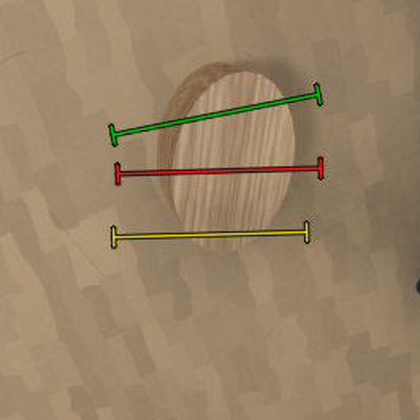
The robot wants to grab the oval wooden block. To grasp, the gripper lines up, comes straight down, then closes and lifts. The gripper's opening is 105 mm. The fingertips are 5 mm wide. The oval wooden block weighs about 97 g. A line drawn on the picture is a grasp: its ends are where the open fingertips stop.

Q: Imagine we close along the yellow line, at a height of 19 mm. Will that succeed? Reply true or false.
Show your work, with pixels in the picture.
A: Open fingertips: [113, 237] and [306, 232]
Way in: clear.
The fingers overlap it by 21 mm from their tips.
They meet a corner or a slope.
That's too steep for friction to hold.
Answer: false
